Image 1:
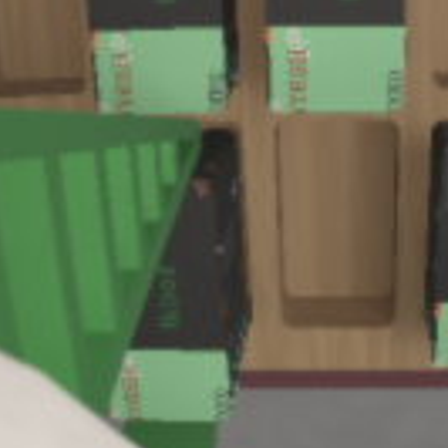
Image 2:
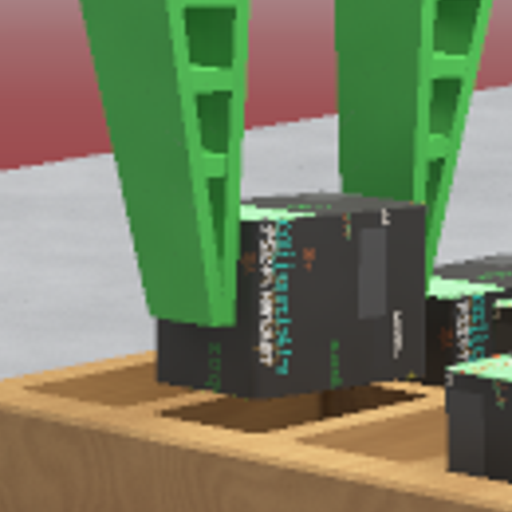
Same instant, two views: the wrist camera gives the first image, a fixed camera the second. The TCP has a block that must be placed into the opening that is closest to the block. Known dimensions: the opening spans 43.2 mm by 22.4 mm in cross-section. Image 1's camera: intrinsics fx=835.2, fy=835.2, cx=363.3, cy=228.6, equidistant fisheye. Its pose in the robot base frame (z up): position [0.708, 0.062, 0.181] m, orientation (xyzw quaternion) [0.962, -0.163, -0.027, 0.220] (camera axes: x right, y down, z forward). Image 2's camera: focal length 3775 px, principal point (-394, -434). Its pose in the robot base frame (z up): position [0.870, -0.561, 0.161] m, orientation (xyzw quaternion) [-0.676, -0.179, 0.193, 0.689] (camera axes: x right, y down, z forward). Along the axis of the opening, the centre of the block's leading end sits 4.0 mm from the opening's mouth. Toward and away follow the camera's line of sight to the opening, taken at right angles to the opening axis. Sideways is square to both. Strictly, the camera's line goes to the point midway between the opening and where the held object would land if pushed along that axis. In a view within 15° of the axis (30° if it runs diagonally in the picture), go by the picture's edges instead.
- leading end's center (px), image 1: (185, 239)
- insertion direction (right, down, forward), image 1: [-0.02, -0.43, 0.90]
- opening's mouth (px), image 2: (291, 404)
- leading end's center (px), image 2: (291, 378)
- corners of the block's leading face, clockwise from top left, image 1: (118, 130), (237, 128), (249, 339), (141, 338)
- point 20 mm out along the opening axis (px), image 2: (289, 277)
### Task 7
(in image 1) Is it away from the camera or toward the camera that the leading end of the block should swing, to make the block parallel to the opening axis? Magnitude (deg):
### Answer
2° toward
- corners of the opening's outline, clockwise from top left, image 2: (146, 413), (323, 376), (434, 395), (257, 435)
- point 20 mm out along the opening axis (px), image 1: (169, 282)
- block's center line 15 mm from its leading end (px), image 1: (169, 275)
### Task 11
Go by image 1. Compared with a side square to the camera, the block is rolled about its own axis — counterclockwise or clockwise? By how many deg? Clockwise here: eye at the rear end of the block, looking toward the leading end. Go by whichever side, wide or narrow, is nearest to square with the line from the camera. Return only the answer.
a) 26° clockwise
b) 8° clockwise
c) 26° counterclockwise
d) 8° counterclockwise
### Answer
c
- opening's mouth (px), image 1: (189, 230)
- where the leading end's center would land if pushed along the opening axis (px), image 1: (188, 230)
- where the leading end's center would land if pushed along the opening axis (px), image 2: (291, 404)
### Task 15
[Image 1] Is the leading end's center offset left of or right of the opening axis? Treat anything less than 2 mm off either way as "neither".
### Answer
neither
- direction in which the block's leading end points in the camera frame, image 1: [-0.02, -0.39, 0.92]
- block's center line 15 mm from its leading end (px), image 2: (292, 282)
